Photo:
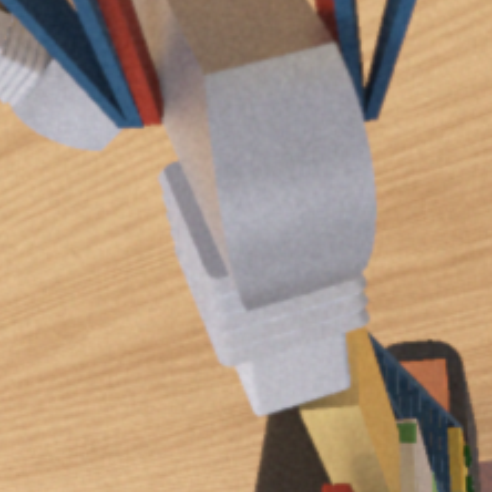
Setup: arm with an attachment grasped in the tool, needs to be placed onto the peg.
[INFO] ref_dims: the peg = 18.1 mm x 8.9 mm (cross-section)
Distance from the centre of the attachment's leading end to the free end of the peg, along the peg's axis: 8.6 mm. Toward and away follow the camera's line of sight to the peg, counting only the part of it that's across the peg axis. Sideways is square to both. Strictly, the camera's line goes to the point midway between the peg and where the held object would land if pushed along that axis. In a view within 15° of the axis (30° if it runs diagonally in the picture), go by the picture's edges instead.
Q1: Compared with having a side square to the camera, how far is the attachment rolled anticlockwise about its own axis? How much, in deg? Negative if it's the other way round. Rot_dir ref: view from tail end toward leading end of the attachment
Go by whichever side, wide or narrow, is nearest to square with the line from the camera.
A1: 11

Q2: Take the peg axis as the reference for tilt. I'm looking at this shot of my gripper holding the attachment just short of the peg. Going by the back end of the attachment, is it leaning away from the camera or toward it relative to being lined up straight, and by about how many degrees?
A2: Away from the camera, 11°

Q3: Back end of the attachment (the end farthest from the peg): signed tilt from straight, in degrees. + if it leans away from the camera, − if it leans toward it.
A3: 11°

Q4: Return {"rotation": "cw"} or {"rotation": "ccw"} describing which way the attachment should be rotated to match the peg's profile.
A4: {"rotation": "cw"}

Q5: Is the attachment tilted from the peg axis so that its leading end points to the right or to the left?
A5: Left

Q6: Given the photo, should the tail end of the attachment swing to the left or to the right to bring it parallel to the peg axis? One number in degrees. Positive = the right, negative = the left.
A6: -10

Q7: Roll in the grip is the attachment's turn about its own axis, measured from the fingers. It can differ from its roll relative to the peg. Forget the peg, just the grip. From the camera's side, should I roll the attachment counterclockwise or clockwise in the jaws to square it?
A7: clockwise

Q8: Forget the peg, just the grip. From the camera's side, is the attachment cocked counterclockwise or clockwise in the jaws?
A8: counterclockwise

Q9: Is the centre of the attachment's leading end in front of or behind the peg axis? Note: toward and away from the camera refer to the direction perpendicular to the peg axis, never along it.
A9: In front

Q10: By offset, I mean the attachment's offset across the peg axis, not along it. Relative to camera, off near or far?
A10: Near

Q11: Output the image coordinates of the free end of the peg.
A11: (329, 354)

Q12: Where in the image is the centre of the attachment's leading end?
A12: (279, 347)

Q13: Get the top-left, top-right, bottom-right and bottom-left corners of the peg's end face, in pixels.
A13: (301, 306), (357, 301), (358, 405), (299, 410)

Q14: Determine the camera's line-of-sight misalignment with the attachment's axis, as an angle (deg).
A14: 44°

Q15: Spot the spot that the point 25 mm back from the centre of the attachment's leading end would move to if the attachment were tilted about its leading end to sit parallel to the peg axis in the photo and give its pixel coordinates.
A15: (237, 252)

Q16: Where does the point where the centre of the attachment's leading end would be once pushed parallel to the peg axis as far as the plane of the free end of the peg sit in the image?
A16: (291, 374)
